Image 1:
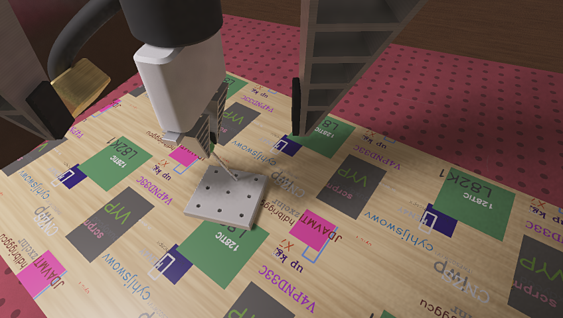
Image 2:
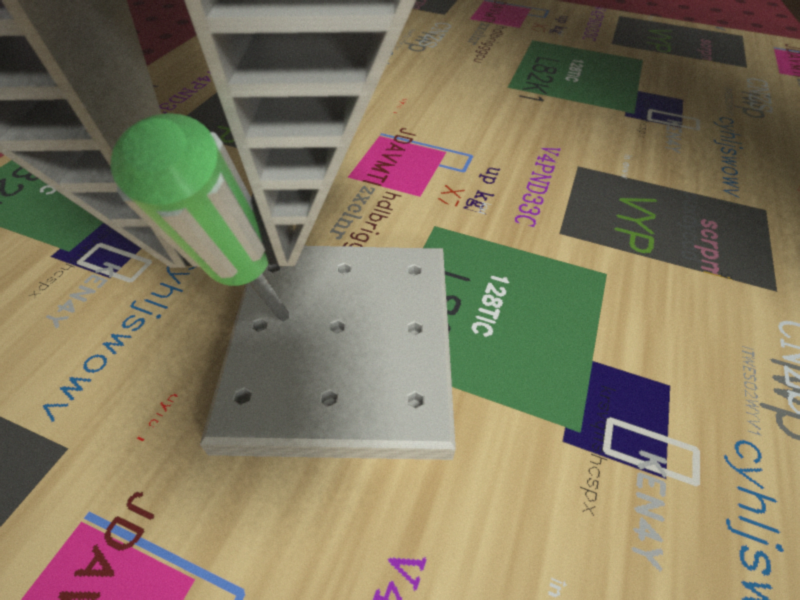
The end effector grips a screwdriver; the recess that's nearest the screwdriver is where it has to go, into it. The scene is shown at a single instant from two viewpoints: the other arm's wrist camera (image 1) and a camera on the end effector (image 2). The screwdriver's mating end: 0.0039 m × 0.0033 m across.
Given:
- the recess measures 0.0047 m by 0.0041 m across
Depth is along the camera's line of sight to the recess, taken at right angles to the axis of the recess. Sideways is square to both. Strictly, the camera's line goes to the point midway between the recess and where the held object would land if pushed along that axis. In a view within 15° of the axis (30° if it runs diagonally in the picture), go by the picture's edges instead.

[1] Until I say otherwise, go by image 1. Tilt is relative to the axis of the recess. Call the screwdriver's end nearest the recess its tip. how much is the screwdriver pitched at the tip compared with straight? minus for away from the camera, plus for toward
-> +11°
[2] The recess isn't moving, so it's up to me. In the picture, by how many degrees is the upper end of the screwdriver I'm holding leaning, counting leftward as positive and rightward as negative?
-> 21°
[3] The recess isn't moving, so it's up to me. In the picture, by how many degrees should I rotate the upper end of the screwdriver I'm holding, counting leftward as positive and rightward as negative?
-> -21°
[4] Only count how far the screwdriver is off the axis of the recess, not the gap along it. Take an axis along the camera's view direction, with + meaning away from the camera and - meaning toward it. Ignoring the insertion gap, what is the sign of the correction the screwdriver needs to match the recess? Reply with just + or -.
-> +
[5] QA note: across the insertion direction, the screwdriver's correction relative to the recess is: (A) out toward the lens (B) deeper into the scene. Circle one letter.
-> B
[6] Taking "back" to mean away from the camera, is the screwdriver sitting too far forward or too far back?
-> too far forward
